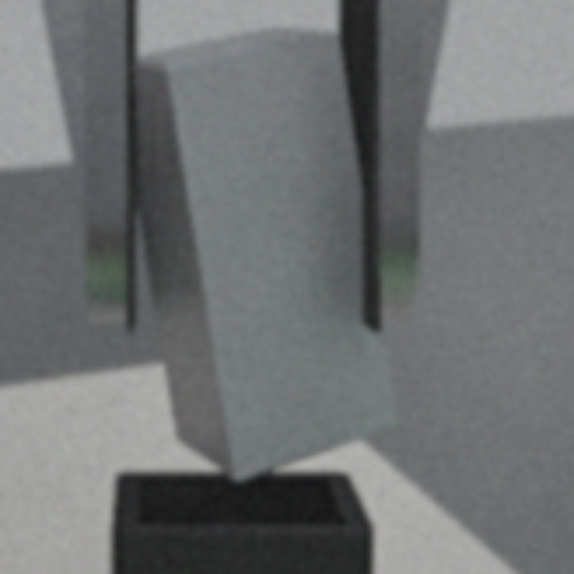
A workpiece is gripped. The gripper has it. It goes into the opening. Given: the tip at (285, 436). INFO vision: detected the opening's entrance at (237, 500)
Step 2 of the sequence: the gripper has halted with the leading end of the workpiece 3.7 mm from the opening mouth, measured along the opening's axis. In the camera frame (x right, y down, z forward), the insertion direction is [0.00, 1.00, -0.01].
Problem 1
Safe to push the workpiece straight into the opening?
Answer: No. Swing the workpiece's rear end 8.9 deg to the right and 6.5 deg away from the viewer, pivoting on its tip. Twist it 23.0 deg clockwise, as seen from its rear end. Move the workpiece 3.8 mm to the left and 4.6 mm toward the viewer. Then guide it straight in.

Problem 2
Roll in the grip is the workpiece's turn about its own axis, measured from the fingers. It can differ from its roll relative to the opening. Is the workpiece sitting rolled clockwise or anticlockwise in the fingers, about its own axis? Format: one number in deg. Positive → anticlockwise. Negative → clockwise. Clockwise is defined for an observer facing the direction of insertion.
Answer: 23.4

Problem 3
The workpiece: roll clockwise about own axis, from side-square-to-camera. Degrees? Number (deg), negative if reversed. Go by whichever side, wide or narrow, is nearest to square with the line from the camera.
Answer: -25.3
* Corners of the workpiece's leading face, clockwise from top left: (177, 444), (329, 394), (398, 429), (236, 485)
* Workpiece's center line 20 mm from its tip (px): (246, 191)
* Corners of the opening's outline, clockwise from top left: (138, 478), (327, 478), (347, 525), (137, 525)
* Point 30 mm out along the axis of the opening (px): (237, 107)
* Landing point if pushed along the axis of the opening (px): (285, 483)
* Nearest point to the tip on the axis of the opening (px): (237, 452)
